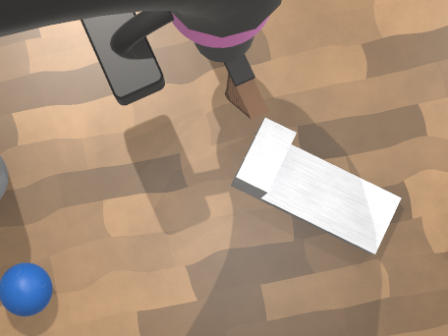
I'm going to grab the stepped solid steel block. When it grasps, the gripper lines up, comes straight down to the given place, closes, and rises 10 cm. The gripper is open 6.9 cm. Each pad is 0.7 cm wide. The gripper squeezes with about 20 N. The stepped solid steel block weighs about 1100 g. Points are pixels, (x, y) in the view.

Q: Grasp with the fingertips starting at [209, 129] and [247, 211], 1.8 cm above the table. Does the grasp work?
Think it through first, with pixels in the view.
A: Way in: clear.
The fingers overlap it by 4.5 cm from their tips.
They meet a corner or a slope.
That's too steep for friction to hold.
Answer: No.
